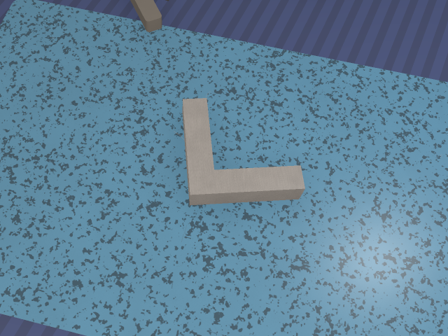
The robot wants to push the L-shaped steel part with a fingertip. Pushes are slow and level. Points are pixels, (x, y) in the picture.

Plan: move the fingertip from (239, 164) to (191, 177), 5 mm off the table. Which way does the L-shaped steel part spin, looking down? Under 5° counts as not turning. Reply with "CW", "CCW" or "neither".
neither
